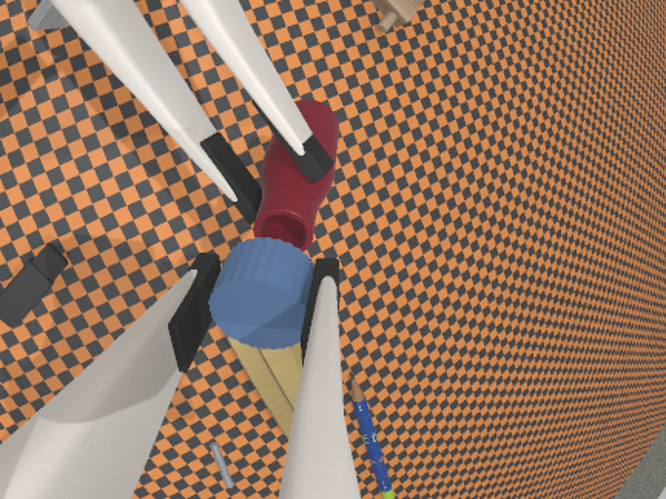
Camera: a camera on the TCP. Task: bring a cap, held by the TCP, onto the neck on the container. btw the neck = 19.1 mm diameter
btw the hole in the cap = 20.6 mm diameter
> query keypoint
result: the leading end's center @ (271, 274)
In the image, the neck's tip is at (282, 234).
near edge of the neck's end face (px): (288, 211)
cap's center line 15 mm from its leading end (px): (259, 312)
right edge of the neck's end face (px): (312, 241)
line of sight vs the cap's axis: 44°
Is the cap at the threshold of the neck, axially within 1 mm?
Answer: no
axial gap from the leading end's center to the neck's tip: 20.4 mm
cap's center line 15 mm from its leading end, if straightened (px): (261, 314)
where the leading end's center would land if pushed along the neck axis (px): (281, 229)
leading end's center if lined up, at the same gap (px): (272, 279)
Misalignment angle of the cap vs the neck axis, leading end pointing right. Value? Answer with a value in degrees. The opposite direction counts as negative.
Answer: +2
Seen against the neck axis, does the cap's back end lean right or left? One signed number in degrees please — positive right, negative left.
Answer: -2
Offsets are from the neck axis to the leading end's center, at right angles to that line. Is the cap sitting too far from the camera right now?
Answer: No
